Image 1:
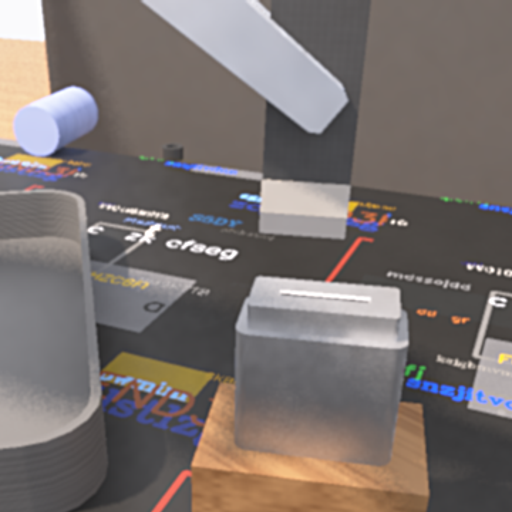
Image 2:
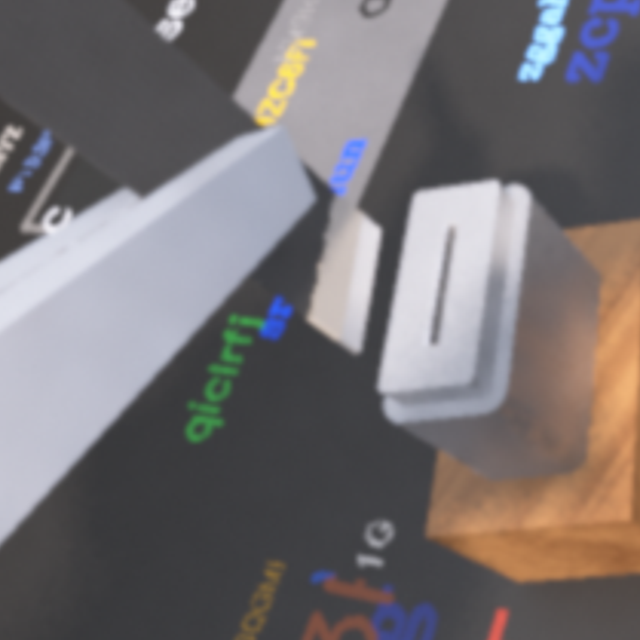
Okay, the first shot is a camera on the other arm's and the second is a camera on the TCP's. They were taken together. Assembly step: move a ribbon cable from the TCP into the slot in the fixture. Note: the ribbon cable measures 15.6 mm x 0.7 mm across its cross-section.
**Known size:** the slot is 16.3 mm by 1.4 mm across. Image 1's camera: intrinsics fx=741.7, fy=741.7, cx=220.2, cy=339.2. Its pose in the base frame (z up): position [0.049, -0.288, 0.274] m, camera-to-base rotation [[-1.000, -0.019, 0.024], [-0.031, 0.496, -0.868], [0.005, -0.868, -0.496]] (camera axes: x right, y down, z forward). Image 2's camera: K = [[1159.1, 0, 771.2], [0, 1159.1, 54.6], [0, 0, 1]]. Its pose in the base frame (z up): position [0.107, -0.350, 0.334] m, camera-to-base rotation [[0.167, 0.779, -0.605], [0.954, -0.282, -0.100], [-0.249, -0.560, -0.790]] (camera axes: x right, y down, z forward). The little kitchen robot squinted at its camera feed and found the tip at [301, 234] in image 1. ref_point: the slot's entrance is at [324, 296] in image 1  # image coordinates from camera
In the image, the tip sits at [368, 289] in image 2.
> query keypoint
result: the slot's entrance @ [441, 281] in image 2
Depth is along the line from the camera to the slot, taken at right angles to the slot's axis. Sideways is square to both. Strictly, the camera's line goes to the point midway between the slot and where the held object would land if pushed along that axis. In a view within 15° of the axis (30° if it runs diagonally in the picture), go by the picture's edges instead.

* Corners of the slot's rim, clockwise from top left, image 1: [281, 291], [369, 298], [369, 302], [280, 294]
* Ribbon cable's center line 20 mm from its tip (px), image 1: [310, 125]
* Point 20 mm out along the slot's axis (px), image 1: [333, 192]
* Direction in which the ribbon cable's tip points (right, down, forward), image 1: [-0.02, 0.86, 0.50]
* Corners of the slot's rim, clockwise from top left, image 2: [446, 224], [455, 223], [436, 342], [426, 344]
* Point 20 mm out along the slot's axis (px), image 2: [357, 210]
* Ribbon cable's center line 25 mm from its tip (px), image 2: [240, 185]
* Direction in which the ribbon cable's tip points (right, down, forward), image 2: [0.24, 0.58, 0.78]
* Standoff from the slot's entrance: 10.6 mm
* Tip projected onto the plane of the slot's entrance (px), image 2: [412, 323]
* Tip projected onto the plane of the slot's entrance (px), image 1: [298, 287]
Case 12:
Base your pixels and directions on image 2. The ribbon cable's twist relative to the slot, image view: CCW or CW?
CCW
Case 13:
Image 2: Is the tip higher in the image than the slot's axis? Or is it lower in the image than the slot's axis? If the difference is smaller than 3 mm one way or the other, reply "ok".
Lower
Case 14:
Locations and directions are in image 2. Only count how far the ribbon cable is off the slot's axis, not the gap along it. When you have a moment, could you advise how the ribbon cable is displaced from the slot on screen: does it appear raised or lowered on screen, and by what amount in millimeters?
Lowered, 6.0 mm
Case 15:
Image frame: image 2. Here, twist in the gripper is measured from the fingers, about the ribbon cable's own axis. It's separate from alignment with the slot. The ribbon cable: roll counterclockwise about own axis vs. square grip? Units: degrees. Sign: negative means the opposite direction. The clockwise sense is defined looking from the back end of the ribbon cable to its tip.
-4.3
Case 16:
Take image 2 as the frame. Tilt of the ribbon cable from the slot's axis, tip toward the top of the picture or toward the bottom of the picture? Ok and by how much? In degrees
1.0 degrees down
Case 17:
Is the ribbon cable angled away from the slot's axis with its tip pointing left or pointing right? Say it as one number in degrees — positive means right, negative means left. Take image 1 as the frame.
-1.0
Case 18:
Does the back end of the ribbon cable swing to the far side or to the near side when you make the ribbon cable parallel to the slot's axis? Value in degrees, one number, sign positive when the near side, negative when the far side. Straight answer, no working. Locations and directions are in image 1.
-0.4
